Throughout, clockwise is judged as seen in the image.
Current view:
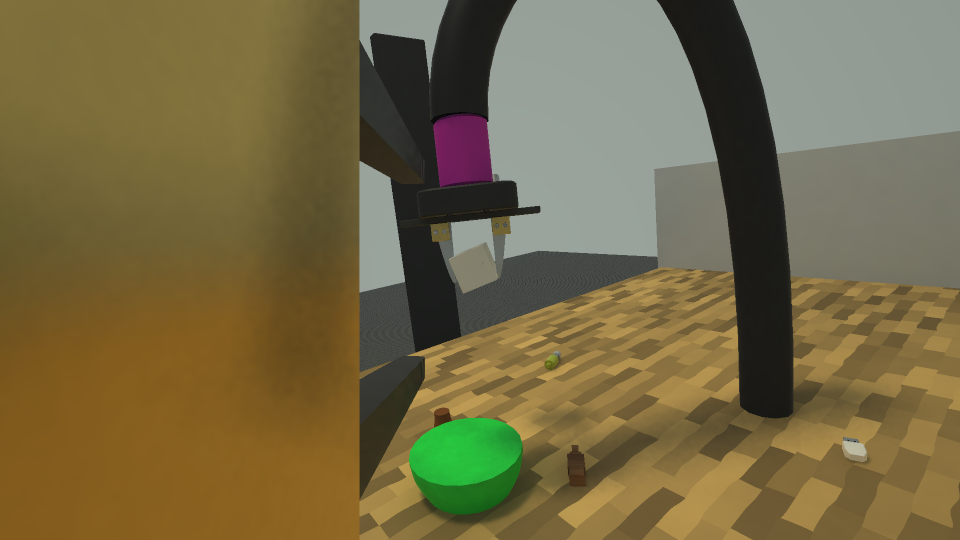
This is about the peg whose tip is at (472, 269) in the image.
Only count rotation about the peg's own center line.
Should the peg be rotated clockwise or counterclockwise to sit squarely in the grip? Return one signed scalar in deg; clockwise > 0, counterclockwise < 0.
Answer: 17
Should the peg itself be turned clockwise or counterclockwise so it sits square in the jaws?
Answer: Clockwise
